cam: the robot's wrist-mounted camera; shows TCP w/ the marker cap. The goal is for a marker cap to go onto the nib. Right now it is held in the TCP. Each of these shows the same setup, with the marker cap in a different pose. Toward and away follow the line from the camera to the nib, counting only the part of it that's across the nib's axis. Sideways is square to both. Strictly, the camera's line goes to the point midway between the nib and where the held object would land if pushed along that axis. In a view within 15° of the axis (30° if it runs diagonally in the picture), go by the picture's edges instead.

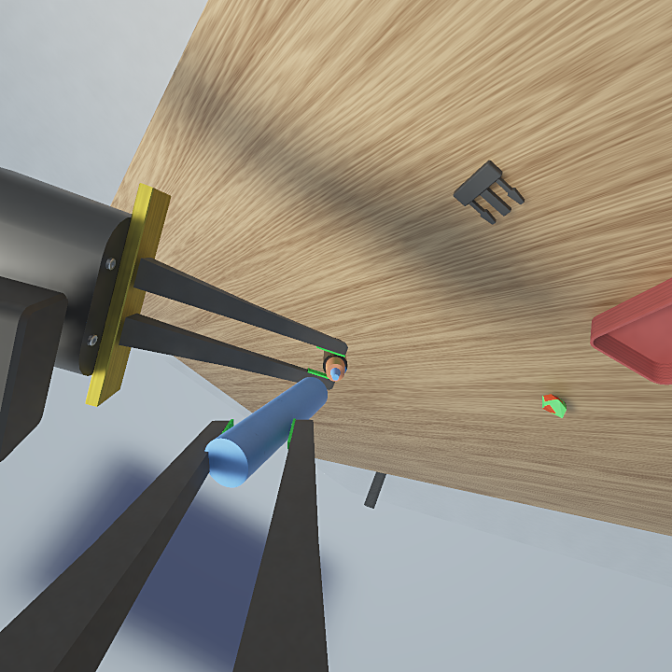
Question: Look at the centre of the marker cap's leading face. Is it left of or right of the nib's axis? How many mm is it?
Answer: 9.7 mm left

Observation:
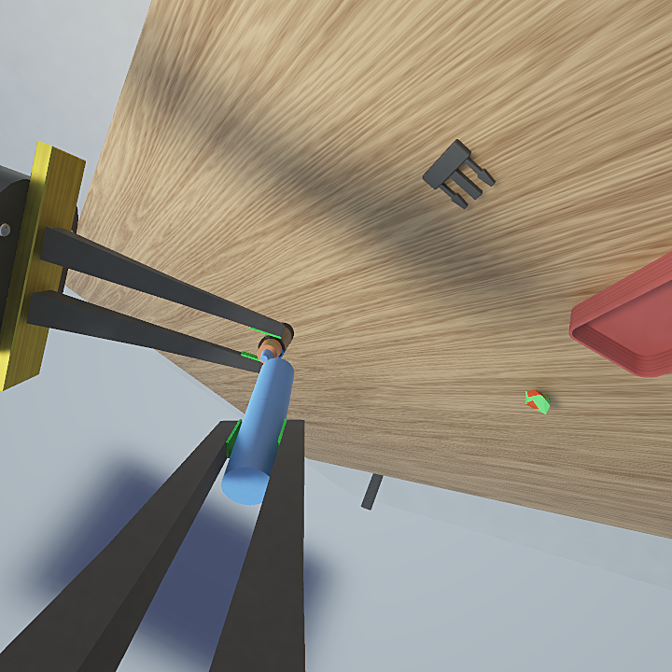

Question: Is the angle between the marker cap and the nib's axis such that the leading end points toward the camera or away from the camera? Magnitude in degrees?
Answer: 12 degrees toward

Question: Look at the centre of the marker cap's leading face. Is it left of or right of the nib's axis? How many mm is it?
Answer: 7.8 mm right

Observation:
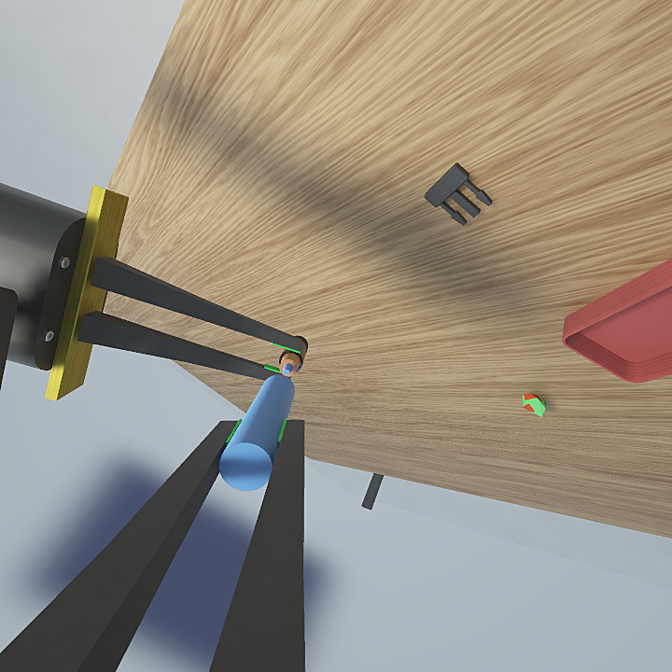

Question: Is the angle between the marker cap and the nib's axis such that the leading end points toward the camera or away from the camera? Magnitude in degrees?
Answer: 0 degrees

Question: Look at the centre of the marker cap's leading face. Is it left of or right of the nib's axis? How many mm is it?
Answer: 0.0 mm

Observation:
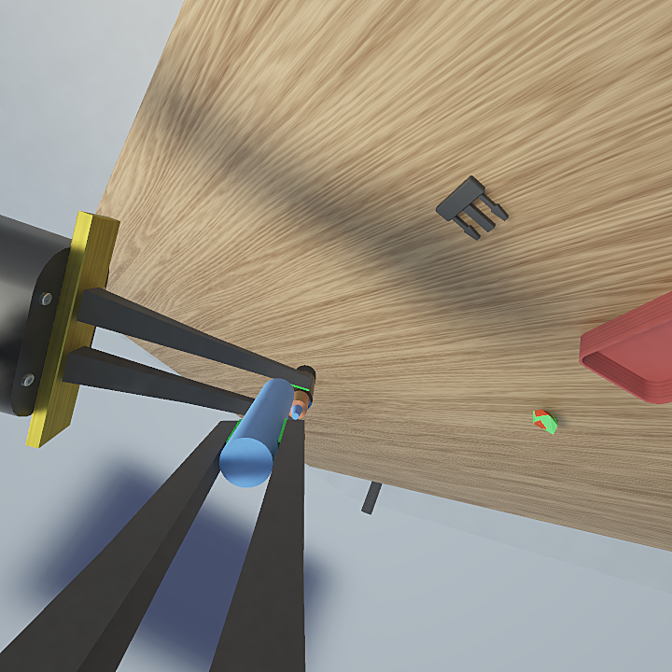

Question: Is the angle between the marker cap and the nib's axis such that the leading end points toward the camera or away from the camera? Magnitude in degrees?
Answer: 2 degrees away

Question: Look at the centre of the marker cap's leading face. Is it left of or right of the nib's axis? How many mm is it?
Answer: 9.9 mm left

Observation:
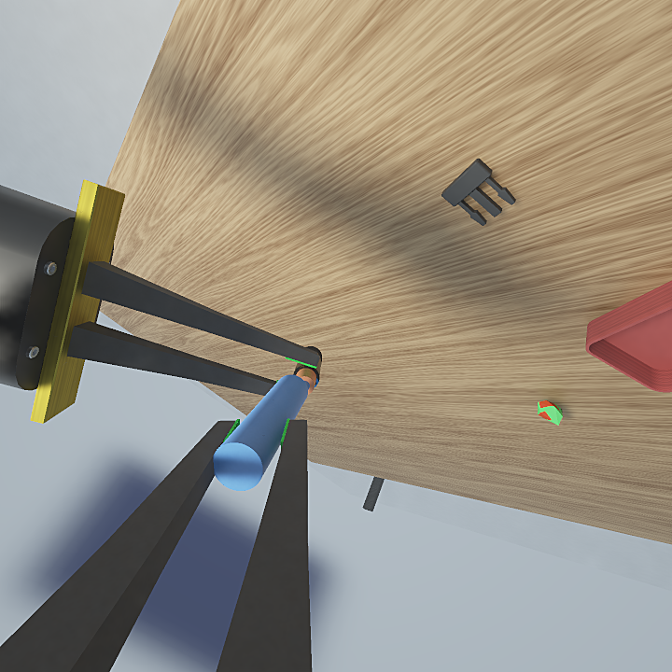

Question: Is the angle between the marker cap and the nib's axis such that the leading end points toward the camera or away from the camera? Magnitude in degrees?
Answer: 2 degrees toward

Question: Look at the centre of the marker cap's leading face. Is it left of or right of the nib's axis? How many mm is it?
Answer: 4.6 mm left

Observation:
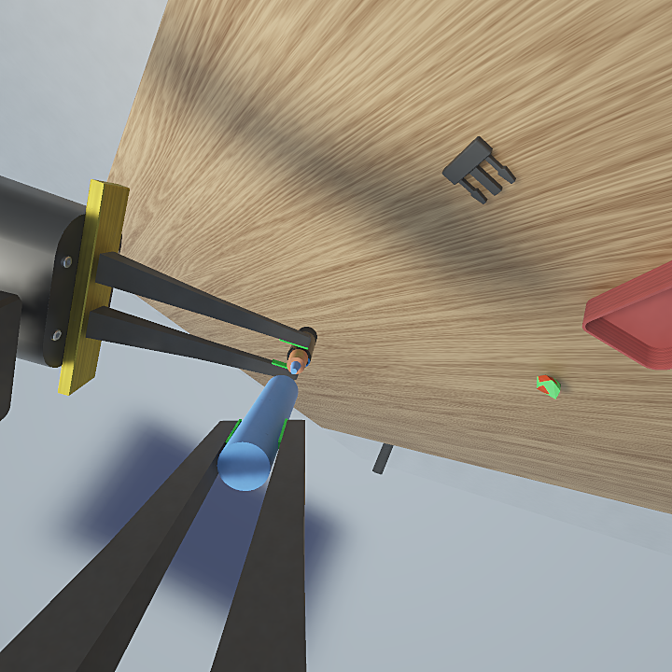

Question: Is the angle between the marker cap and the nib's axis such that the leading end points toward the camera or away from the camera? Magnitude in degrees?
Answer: 5 degrees away

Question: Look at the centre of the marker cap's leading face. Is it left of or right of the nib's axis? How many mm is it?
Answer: 1.7 mm left

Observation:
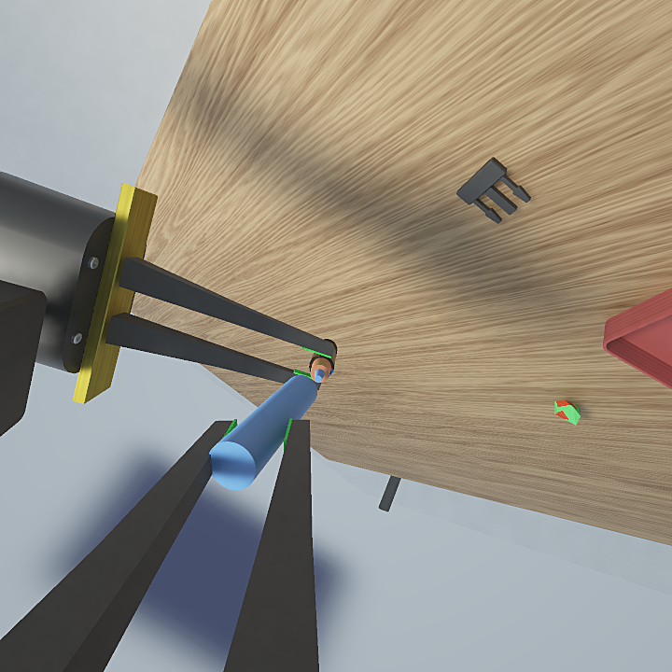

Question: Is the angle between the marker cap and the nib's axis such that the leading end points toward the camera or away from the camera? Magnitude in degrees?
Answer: 3 degrees toward

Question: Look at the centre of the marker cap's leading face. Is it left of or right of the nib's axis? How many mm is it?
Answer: 5.2 mm left

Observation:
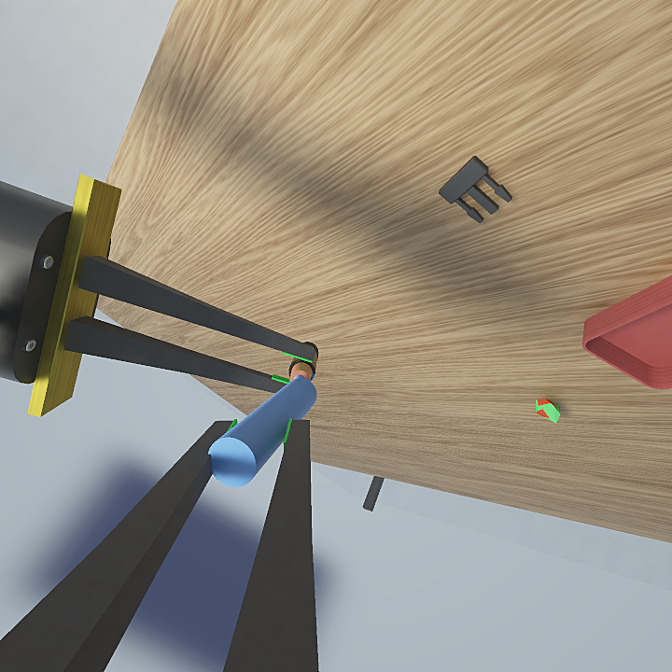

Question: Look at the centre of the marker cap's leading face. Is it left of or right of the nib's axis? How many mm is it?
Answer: 2.2 mm right
